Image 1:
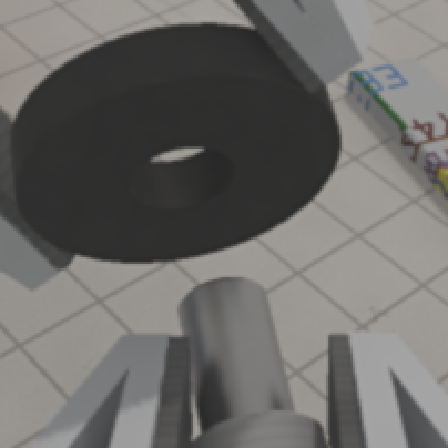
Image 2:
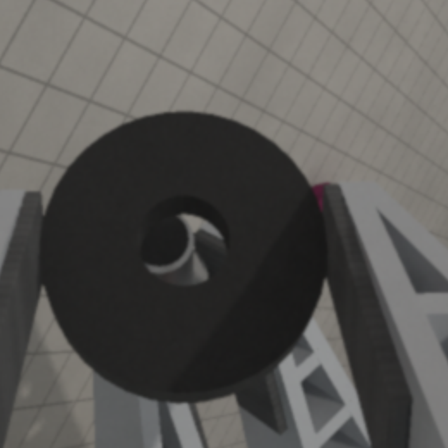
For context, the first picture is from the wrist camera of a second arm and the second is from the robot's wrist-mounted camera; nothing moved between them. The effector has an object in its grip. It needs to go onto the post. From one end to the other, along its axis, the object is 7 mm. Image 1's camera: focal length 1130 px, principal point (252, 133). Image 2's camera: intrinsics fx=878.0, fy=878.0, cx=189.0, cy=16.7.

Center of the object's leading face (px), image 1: (182, 179)
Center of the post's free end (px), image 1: (221, 298)
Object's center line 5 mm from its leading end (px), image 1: (174, 142)
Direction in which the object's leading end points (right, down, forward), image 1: [0.21, 0.80, -0.57]
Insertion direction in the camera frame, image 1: [0.20, 0.77, -0.60]
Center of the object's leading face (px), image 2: (183, 256)
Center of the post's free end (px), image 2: (160, 238)
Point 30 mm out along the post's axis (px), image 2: (152, 138)
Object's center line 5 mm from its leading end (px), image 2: (183, 243)
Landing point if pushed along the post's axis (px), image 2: (184, 285)
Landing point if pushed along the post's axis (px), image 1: (200, 264)

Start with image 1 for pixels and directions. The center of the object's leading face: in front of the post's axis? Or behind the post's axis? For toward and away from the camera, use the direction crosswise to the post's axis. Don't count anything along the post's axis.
In front

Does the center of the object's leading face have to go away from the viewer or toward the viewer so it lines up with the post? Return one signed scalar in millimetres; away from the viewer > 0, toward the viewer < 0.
+8

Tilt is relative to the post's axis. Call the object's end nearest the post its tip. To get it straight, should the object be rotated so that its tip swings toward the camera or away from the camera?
Toward the camera

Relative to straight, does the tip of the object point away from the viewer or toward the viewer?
away

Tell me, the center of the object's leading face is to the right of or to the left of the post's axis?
Left

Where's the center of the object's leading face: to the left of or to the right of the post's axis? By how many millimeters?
Left, 1 mm

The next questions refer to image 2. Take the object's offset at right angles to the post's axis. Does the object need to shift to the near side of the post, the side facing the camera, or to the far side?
far

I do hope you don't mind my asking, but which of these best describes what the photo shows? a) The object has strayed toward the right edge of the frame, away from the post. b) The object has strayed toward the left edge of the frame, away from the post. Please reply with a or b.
a

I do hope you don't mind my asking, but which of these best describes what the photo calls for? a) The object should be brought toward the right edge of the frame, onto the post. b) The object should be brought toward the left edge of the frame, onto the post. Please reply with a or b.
b
